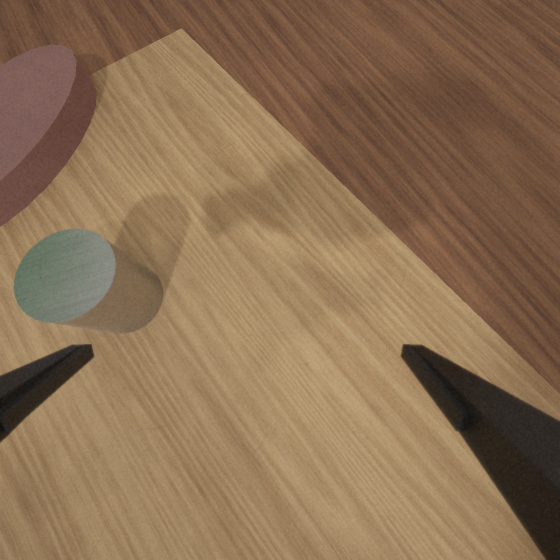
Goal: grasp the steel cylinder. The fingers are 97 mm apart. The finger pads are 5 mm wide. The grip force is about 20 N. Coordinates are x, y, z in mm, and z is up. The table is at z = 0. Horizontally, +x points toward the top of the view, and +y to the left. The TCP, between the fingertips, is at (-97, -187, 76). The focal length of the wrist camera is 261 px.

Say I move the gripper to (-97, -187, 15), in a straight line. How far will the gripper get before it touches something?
All the way
